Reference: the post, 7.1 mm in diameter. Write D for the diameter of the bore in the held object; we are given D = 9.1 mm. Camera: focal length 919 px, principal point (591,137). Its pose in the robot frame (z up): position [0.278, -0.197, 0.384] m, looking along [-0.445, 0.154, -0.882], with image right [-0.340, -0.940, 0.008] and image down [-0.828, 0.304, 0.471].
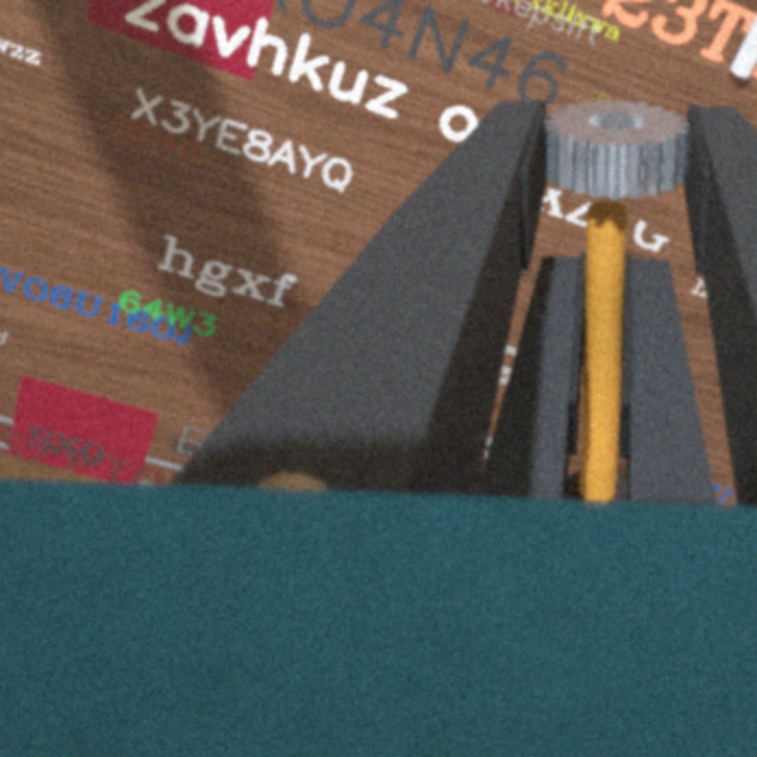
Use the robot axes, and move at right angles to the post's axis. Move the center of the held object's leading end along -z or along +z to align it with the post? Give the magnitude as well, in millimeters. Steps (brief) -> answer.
Move right ≈ -1.0 mm, along [-0.36, -0.93, 0.04]
Move farther from the camera ≈ 1.5 mm, along [-0.16, 0.01, -0.99]
z: -1.0 × 0.04 + 1.5 × -0.99 = -1.5 mm
=> -z, 1.5 mm

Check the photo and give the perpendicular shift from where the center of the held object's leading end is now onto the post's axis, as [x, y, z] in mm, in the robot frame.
[0.1, 1.0, -1.6]

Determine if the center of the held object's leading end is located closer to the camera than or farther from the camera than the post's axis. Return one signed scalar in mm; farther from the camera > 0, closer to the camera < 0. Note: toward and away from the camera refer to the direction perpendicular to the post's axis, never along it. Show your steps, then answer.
Leading end at (614,171), post at (607,209)
Gap along the axis ≈ 7.8 mm
Pushed straight on, it lands at (612,213)
Its miss has a component of 3.6 px closer to the camera
Scale that way ≈ 2.33 px/mm
Offset = 3.6 / 2.33 = 1.5 mm
=> -1.5

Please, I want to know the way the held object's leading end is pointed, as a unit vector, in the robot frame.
[-0.92, 0.36, 0.15]
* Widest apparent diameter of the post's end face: 40 px
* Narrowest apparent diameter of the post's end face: 16 px
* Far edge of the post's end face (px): (607,201)
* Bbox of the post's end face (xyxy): [587, 201, 627, 217]
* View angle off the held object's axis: 68°
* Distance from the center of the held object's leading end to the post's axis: 1.8 mm
